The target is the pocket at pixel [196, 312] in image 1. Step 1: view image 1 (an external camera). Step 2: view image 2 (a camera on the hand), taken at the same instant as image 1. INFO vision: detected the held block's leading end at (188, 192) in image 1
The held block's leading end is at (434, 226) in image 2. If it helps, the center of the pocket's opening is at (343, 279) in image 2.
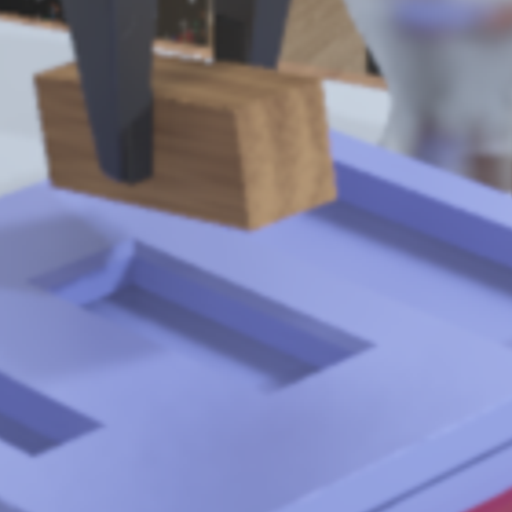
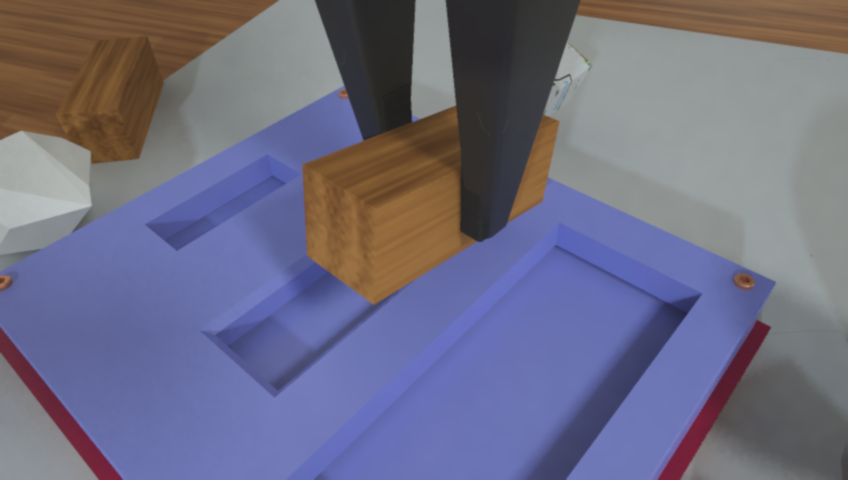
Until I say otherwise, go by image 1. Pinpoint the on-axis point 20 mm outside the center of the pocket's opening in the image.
(196, 204)

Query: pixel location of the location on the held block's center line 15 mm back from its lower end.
(177, 110)

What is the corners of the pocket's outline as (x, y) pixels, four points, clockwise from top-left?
(40, 280), (132, 244), (361, 345), (268, 387)

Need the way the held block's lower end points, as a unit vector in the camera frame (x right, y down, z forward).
[0.14, 0.90, 0.40]

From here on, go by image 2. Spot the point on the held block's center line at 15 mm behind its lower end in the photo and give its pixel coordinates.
(440, 167)

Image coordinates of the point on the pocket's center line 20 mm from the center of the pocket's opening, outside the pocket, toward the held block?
(331, 213)

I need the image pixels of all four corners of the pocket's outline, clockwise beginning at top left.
(212, 329), (393, 199), (457, 235), (276, 385)

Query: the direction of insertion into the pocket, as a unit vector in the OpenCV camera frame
[0.03, 0.73, 0.69]

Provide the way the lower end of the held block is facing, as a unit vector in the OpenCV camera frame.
[-0.07, 0.81, 0.58]

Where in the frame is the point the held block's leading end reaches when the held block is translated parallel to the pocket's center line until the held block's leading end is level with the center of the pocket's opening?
(435, 266)

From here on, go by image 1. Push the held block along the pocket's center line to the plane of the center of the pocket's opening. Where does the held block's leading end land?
(189, 259)

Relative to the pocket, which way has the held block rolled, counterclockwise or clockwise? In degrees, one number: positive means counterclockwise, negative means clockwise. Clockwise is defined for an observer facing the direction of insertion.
-2

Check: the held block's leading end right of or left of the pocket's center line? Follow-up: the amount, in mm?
1.2 mm left

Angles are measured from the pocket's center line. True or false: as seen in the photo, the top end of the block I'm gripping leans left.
True

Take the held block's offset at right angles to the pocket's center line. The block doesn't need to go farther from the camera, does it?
No, it doesn't.

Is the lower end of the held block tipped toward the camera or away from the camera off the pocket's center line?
toward

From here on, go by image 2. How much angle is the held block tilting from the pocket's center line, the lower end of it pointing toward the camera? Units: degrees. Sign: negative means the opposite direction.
7

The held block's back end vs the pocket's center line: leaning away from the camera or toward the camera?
away
